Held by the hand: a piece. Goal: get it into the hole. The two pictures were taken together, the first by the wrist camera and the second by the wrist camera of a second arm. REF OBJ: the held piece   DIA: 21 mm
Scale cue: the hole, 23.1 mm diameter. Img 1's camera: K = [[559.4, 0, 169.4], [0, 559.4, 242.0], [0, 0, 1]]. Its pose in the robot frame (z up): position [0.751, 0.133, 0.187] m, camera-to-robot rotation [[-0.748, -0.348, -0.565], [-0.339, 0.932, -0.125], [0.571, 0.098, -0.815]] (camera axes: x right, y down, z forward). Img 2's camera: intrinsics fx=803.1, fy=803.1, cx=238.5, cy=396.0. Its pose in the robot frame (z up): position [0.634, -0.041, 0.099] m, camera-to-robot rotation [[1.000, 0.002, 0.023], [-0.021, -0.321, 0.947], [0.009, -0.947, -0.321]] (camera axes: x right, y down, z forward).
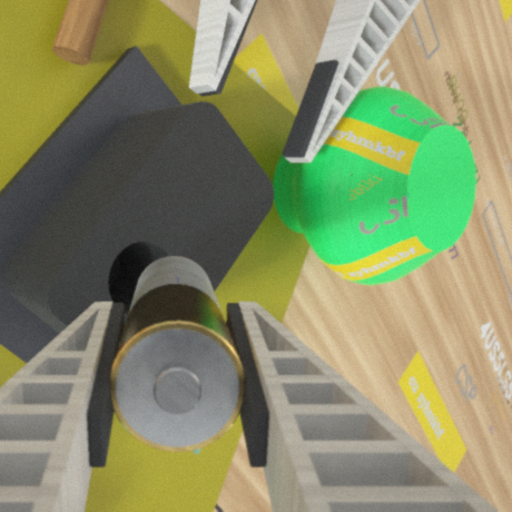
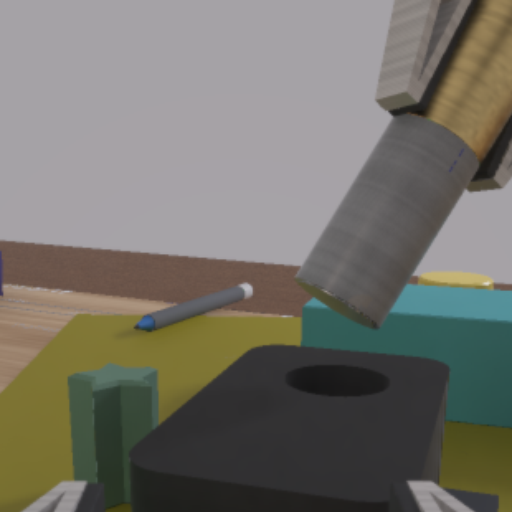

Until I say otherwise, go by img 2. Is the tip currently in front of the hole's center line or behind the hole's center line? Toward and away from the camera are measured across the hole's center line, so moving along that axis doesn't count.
behind
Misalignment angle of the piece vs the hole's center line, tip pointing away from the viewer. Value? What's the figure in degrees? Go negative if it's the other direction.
-20.7
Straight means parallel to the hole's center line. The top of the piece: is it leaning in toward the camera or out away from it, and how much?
Out away from the camera, 20.7 degrees
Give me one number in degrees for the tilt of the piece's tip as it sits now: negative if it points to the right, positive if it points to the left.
+28.6°
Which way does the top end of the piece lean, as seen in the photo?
Right
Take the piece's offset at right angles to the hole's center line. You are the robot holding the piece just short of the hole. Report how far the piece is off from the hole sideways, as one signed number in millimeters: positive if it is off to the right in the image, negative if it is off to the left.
-1.0 mm
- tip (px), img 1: (174, 293)
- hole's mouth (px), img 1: (142, 279)
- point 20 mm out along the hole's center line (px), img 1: (181, 290)
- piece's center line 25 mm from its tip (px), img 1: (174, 315)
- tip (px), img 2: (335, 305)
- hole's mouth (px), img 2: (336, 379)
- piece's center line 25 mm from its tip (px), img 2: (397, 203)
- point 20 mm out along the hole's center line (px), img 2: (341, 288)
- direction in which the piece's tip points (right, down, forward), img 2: [-0.52, 0.85, 0.03]
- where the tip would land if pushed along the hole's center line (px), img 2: (332, 378)
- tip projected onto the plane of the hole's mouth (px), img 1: (142, 283)
